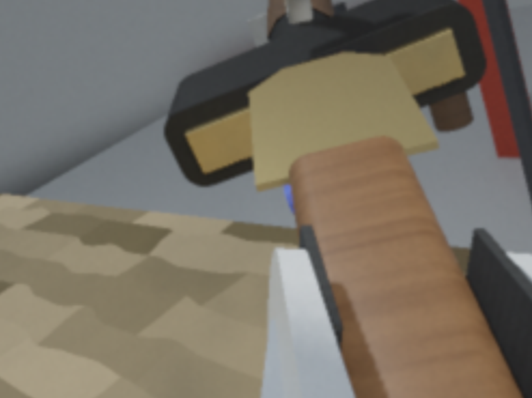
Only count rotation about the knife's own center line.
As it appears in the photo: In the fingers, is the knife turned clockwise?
no
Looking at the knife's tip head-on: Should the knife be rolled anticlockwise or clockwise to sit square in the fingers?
anticlockwise
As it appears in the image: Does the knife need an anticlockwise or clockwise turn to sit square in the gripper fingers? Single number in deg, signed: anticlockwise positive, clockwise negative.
-18
